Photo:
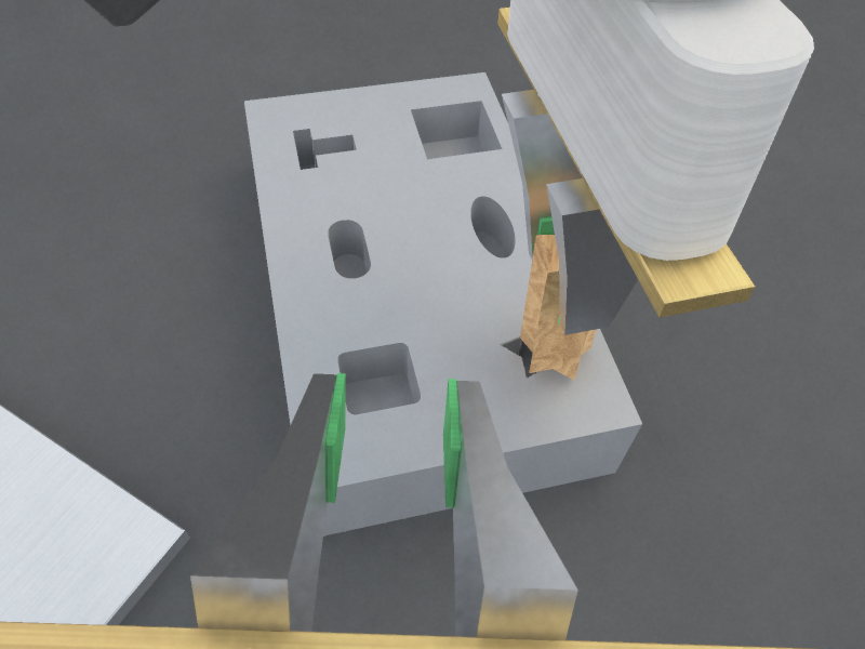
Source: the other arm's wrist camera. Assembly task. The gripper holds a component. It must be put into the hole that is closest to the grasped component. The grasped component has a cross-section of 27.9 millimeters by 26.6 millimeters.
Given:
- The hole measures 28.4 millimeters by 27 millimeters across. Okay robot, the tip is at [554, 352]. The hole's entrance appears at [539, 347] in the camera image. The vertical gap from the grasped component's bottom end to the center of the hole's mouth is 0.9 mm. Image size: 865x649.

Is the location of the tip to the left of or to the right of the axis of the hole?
Right
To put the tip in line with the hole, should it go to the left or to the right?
Left
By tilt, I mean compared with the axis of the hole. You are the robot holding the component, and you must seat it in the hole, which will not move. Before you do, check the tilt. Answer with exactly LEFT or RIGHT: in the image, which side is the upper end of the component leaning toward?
LEFT
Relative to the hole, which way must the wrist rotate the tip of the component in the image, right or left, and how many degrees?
Left, 2 degrees
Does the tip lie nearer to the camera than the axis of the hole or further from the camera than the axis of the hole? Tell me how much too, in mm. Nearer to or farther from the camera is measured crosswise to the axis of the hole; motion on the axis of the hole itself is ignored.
Nearer, 0.6 mm
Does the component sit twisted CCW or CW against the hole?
It sits twisted 24° CW.
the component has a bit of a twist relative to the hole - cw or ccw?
cw
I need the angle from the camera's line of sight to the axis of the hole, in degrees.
35°
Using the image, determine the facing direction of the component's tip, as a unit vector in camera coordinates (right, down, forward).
[0.00, 0.62, 0.78]
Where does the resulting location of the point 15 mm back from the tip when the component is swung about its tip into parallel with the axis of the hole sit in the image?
[561, 329]
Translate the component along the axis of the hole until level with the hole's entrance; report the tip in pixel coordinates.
[553, 353]
